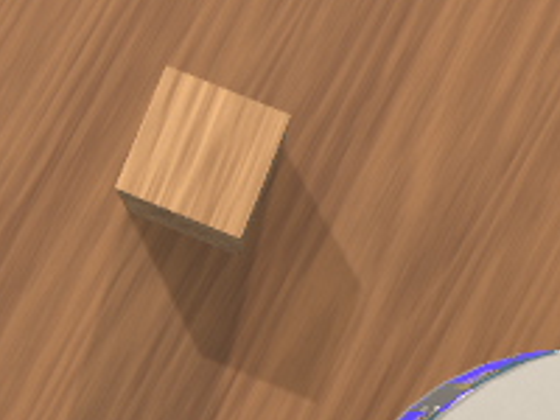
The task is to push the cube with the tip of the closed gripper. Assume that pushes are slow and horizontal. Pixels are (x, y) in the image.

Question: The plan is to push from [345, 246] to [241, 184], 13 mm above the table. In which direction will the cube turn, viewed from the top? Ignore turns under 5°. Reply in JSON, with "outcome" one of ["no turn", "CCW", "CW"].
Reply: {"outcome": "no turn"}
